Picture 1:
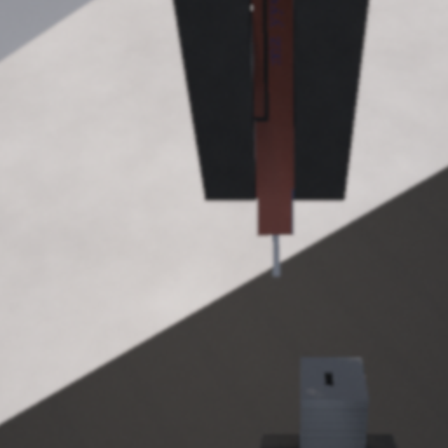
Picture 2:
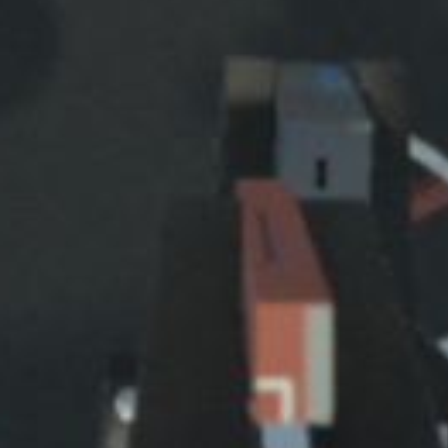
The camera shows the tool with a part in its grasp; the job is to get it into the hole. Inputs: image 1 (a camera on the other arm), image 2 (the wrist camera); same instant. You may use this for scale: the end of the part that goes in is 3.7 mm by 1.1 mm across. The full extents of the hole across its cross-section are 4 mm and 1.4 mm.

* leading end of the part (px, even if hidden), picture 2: (259, 205)
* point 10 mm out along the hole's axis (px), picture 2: (328, 197)
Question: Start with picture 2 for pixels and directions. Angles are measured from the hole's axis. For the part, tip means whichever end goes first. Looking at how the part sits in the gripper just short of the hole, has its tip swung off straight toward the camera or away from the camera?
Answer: Its tip has swung 6.7° away from the camera.
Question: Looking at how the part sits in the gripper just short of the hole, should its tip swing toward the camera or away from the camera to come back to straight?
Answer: Its tip should swing 6.7° toward the camera.
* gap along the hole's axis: 20 mm
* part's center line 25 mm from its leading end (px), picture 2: (270, 256)
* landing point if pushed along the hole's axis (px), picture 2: (253, 157)
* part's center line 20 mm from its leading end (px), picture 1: (274, 146)
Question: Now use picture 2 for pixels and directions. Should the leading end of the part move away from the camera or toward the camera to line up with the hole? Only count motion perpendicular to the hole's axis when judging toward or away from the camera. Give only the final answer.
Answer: away
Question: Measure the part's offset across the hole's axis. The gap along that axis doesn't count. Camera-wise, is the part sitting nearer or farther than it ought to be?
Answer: nearer
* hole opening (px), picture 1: (328, 378)
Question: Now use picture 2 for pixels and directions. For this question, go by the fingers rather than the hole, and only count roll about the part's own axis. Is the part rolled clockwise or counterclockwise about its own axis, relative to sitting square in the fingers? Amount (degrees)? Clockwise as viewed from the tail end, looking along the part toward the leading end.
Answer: Can't tell exactly from this view: probably between 7.0° clockwise and 22.0° counterclockwise. A closer look or another angle would help.
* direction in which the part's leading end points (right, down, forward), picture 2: [0.00, -0.02, 1.00]
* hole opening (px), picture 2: (321, 173)
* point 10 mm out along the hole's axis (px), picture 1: (330, 329)
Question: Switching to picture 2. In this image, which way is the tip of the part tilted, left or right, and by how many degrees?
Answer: Left, 1.6 degrees
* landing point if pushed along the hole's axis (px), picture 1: (277, 372)
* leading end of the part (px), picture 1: (276, 272)
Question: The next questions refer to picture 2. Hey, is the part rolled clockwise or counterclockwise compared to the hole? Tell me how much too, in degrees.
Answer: Can't tell exactly from this view: somewhere between 14.0° clockwise and 15.0° counterclockwise. A closer look or another angle would help.
